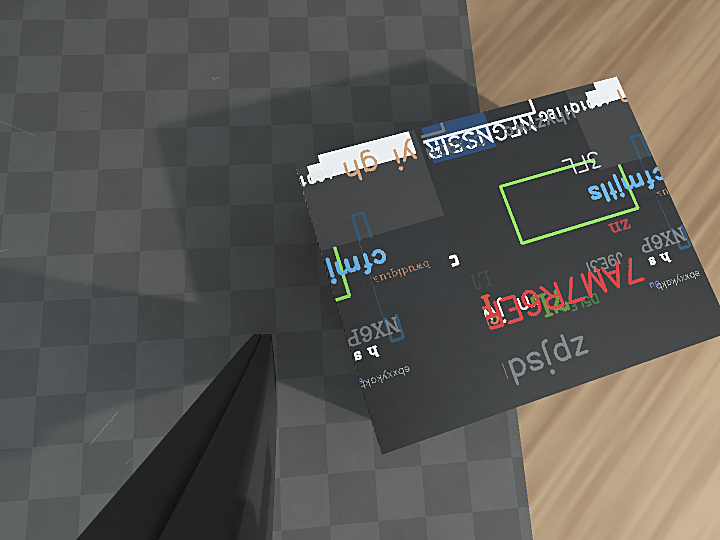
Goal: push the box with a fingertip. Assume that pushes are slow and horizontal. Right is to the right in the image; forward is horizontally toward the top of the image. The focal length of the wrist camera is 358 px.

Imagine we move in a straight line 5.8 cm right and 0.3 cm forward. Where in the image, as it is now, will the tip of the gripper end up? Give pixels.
[443, 342]

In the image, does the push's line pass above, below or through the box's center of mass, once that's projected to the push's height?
Below it

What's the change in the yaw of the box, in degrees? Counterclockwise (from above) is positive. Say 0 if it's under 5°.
17

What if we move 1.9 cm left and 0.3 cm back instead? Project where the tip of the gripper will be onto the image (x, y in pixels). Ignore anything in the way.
[204, 362]

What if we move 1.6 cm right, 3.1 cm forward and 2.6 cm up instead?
[311, 239]
